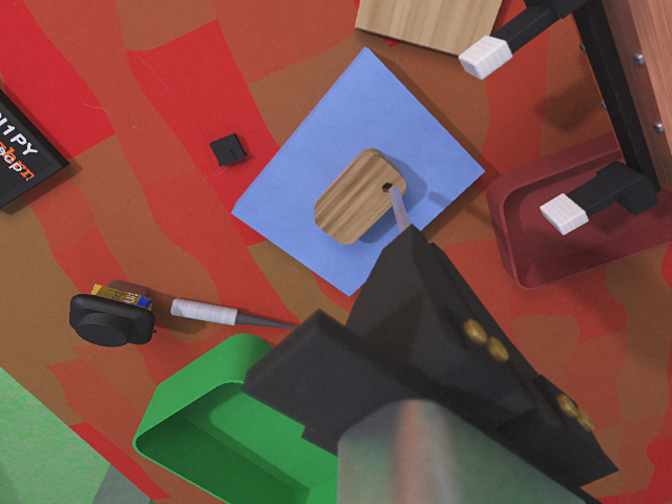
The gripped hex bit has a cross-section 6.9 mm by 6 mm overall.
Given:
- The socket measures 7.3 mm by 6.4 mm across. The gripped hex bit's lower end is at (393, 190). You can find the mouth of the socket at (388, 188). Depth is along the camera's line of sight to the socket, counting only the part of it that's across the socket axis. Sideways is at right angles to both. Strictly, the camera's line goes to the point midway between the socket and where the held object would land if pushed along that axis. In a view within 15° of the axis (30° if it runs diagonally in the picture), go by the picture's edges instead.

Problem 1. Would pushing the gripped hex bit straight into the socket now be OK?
No. Swing the gripped hex bit's back end 3.4 degrees to the right and 4.1 degrees nearer to the camera, pivoting on its tip. Roll it 3.7 degrees clockwise, as seen from its back end. Shift the gripped hex bit 3 mm to the left and 3 mm further from the camera. Then slide it straight in.
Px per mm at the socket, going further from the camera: 1.5
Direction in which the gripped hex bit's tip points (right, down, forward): [-0.03, -0.57, 0.82]
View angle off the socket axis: 22.6 degrees
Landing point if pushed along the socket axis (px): (390, 182)
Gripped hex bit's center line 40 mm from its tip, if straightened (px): (406, 219)
